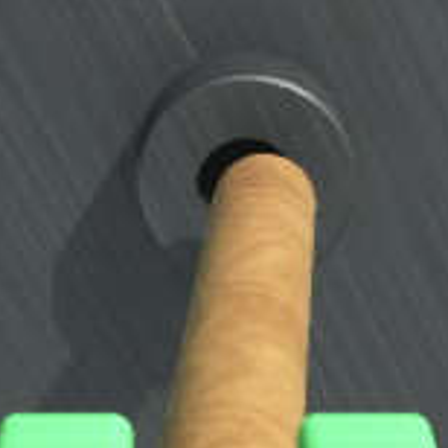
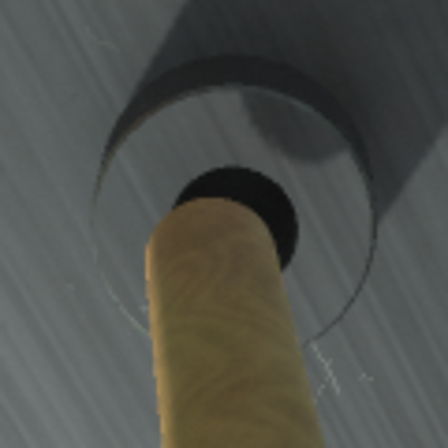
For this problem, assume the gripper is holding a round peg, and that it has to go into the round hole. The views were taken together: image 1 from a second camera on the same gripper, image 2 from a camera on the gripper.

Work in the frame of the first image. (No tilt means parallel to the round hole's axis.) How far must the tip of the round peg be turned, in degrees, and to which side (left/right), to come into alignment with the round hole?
5 degrees, left

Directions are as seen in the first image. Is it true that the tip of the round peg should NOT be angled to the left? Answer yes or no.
no

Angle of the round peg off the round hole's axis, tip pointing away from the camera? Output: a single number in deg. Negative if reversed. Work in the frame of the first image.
1

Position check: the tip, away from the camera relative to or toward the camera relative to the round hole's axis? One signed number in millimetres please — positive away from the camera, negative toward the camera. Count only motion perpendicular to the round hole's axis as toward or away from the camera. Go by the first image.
-0.2

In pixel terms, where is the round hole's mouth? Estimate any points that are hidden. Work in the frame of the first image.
(245, 187)

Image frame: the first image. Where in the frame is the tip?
(264, 204)

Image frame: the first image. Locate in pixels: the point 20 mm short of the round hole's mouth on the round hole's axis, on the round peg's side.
(253, 254)

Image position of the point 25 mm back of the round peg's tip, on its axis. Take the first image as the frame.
(252, 294)

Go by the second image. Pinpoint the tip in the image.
(210, 262)

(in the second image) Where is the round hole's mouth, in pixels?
(233, 231)

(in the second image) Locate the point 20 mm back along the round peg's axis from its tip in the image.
(227, 355)

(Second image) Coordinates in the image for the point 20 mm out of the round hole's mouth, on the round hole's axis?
(227, 317)

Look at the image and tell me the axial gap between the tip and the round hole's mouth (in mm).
6.6

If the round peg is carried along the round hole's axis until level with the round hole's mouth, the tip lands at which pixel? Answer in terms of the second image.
(213, 235)

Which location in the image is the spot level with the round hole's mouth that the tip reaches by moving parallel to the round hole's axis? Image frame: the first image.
(261, 183)

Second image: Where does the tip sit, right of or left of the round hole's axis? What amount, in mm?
1.7 mm left

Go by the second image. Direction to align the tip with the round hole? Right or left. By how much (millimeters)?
1.7 mm right
